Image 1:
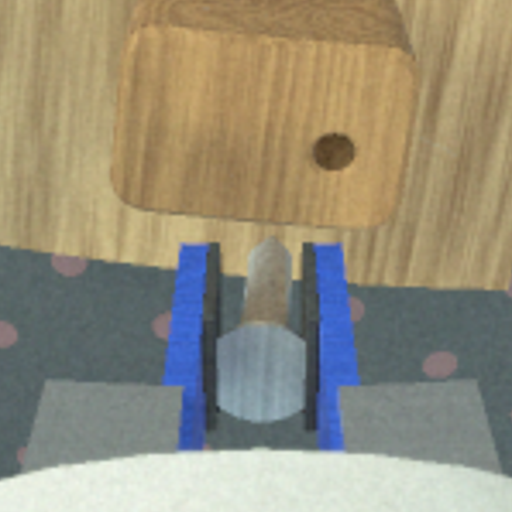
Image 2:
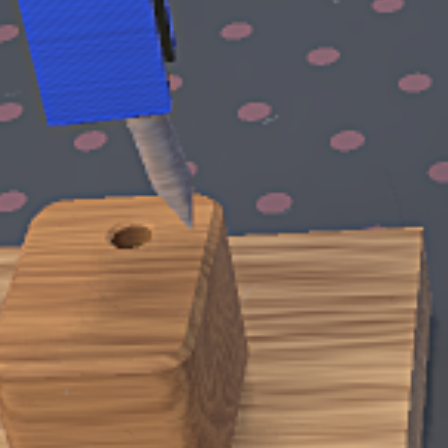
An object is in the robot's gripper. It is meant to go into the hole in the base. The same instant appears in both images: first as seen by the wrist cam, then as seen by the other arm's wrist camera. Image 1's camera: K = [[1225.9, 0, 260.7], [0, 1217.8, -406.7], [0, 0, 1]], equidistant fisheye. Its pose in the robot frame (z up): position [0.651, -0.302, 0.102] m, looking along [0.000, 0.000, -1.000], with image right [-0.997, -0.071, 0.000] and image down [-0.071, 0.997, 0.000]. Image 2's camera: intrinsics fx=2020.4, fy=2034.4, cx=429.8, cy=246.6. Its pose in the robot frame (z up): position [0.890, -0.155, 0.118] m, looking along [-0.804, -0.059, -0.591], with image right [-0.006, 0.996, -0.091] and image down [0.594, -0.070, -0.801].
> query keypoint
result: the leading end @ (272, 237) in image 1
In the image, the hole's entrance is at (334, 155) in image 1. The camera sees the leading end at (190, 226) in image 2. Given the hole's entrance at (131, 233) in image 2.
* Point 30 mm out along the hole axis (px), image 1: (347, 257)
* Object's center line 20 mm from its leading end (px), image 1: (267, 292)
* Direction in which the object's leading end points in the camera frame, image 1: [0.04, 0.14, 0.99]
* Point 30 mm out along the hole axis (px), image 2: (94, 68)
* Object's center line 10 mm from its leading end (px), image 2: (170, 175)
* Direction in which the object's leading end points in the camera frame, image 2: [0.23, 0.75, 0.61]
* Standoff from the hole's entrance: 6.3 mm
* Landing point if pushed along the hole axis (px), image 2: (197, 260)
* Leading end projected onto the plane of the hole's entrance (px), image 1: (271, 217)
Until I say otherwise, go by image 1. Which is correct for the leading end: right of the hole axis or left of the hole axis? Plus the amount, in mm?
9.8 mm left
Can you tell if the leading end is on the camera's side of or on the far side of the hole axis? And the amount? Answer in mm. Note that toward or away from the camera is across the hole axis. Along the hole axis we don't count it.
10.1 mm to the far side
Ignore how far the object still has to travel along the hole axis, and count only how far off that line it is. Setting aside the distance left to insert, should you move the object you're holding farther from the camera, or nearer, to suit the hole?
Nearer
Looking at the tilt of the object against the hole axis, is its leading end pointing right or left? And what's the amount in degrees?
1.6 degrees right
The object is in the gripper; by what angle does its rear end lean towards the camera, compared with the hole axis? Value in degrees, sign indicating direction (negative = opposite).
8.4
